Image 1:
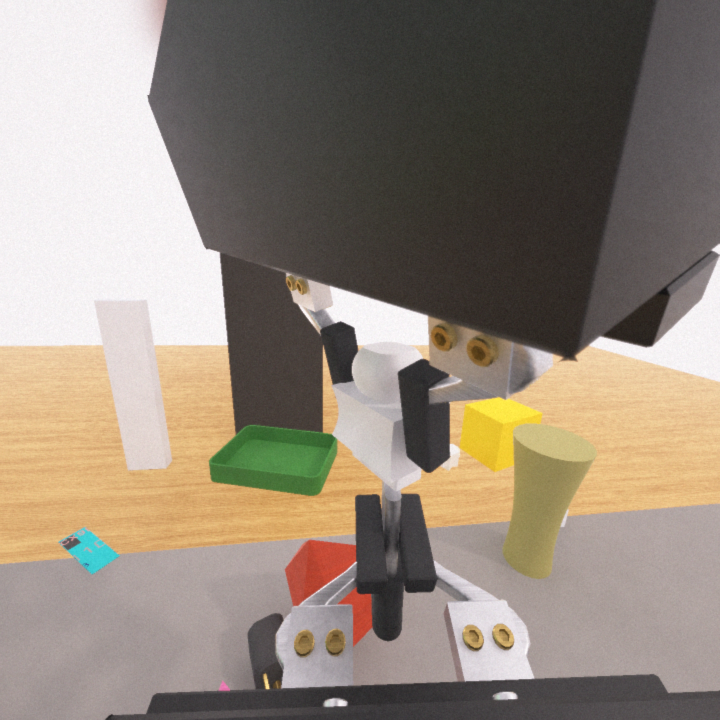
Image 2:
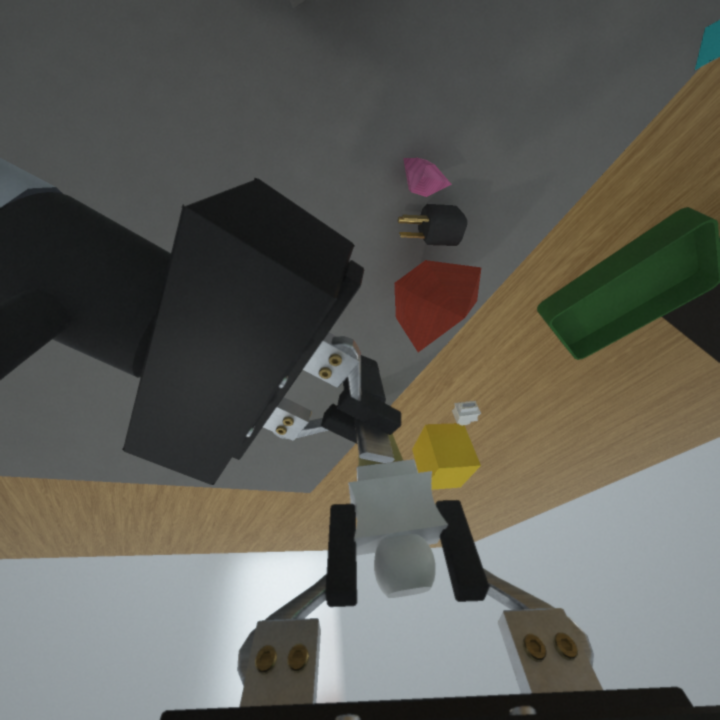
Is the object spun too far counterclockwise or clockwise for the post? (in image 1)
Counterclockwise
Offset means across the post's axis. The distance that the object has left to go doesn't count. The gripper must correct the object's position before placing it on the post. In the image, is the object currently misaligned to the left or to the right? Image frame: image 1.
To the left
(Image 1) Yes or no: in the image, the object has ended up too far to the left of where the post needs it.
Yes
